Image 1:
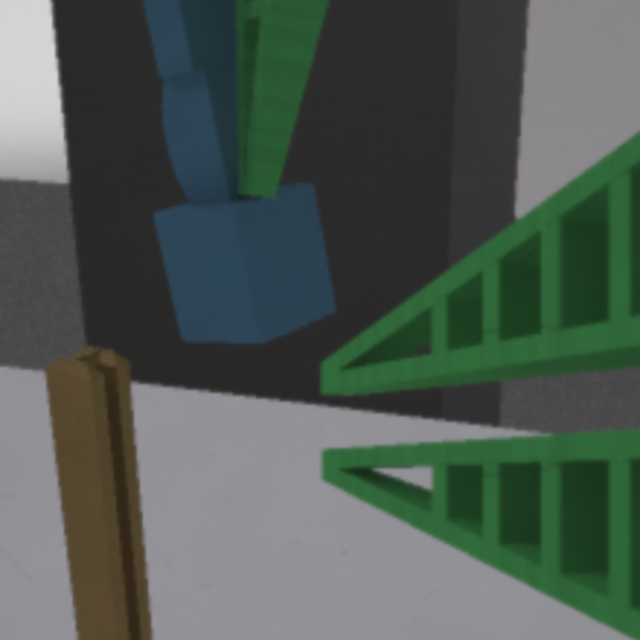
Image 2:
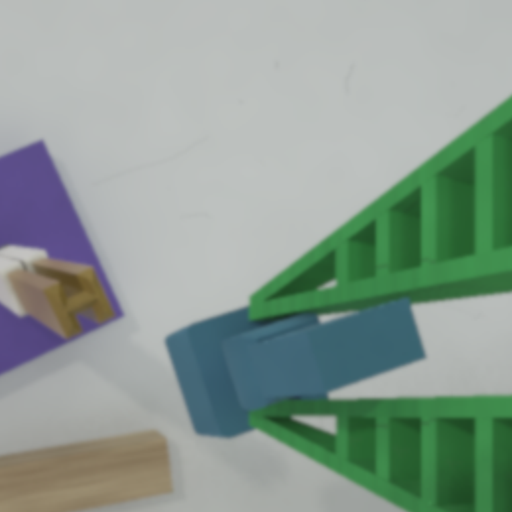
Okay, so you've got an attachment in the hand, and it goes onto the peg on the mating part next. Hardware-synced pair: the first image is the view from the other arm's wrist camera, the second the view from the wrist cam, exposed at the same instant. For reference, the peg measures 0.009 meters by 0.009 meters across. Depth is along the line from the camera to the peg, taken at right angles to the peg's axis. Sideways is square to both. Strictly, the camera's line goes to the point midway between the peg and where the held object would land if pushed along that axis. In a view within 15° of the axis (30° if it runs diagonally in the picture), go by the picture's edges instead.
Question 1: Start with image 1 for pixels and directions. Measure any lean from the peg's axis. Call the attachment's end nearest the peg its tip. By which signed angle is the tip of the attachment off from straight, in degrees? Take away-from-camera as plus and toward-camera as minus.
-7.4°
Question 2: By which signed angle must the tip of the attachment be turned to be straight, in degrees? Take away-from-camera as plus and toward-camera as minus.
+7.4°
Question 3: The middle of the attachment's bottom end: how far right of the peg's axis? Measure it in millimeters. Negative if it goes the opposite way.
+26.7
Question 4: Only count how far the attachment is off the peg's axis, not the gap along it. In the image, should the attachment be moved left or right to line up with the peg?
Left
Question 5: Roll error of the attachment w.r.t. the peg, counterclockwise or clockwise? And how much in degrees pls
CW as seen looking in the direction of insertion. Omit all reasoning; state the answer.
8.4° clockwise
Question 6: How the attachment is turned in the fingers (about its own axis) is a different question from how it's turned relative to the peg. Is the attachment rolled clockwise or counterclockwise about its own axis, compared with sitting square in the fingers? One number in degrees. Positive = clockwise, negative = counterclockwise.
-18.7
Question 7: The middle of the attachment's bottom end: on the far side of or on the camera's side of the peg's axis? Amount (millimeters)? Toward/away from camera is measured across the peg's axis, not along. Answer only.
0.9 mm to the far side
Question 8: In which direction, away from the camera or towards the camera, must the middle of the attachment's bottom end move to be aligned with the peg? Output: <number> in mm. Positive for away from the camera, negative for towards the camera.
-0.9
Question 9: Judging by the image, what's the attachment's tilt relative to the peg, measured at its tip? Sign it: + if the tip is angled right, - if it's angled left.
9.1°
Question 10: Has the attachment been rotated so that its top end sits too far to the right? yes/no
no
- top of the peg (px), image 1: (85, 354)
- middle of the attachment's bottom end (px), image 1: (259, 326)
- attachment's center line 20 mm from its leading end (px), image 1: (232, 196)
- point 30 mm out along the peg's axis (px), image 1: (64, 152)
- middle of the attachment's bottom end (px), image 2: (228, 370)
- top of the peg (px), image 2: (81, 303)
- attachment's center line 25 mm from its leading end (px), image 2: (269, 363)
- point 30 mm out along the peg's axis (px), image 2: (121, 320)
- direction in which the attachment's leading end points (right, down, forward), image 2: [-0.29, 0.00, 0.96]
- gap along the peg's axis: 2.9 mm
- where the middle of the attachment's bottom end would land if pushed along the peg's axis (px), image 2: (223, 368)
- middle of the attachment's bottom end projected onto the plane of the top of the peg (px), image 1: (260, 343)
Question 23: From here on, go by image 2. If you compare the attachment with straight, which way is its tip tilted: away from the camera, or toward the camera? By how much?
Away from the camera, 8.7 degrees
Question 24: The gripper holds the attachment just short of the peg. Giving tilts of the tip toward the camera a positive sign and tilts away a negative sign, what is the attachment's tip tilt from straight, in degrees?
-8.7°
